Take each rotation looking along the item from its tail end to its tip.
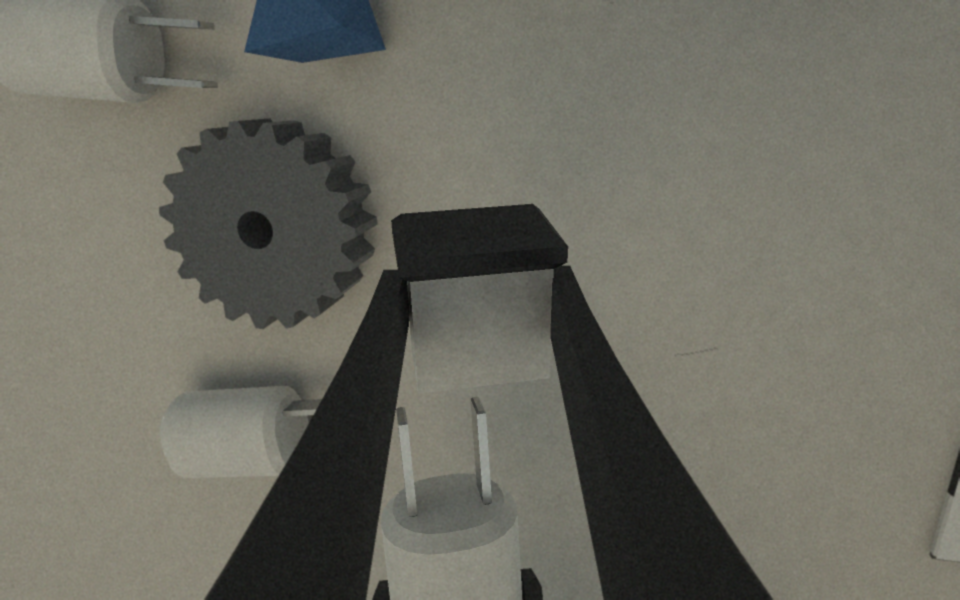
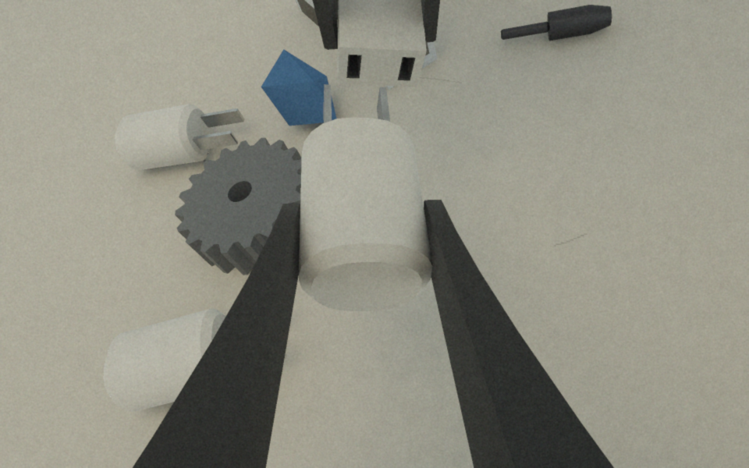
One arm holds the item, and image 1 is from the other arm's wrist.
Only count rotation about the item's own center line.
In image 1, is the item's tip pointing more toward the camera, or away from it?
Toward
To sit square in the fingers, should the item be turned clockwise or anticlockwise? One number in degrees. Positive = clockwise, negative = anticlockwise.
-6
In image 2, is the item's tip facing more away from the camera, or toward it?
Away
